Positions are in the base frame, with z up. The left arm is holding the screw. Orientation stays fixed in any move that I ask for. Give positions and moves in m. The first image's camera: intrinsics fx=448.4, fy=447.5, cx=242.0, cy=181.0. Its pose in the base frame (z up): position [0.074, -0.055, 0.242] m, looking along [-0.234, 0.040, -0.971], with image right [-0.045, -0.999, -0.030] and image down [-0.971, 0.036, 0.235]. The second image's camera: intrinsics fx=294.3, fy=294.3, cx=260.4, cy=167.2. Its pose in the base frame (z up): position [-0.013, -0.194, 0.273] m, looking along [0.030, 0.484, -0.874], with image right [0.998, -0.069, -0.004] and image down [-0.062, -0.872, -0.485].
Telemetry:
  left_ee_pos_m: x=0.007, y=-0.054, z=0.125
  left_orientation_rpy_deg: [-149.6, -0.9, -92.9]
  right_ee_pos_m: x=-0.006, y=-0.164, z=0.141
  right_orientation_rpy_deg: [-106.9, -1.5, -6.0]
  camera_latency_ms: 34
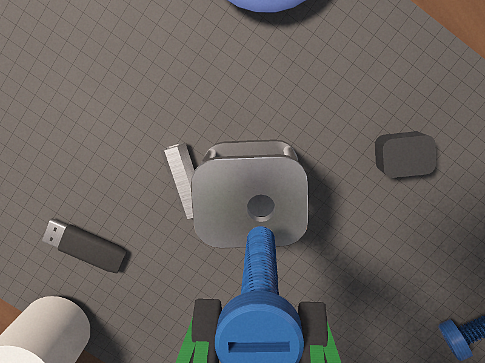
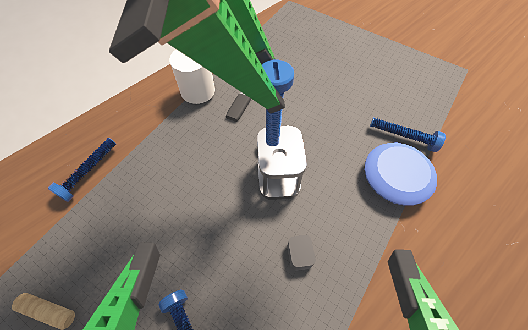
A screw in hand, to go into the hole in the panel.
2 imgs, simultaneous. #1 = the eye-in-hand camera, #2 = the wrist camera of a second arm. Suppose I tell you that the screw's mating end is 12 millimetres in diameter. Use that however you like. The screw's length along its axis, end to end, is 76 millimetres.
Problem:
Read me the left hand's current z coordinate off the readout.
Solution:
0.125

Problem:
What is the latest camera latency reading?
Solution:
34 ms

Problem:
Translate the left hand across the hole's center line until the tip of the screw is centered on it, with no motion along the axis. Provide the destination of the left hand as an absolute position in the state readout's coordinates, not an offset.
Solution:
x=0.014, y=-0.055, z=0.125
